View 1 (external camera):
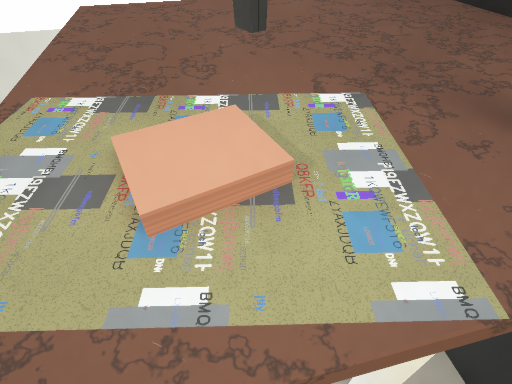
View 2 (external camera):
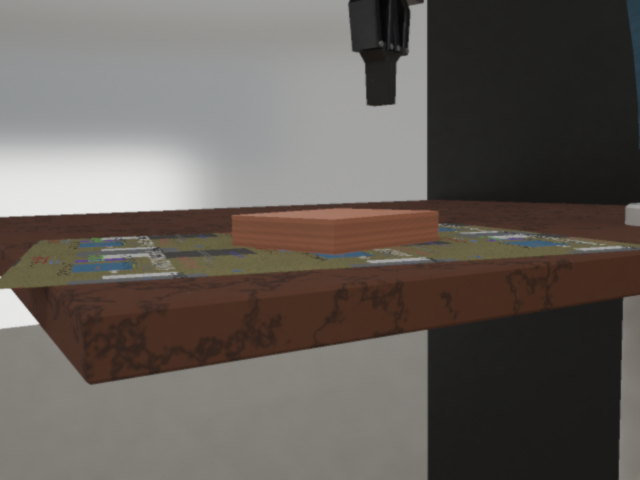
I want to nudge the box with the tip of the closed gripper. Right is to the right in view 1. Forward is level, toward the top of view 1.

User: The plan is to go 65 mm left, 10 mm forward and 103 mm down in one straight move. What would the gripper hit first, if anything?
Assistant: The box
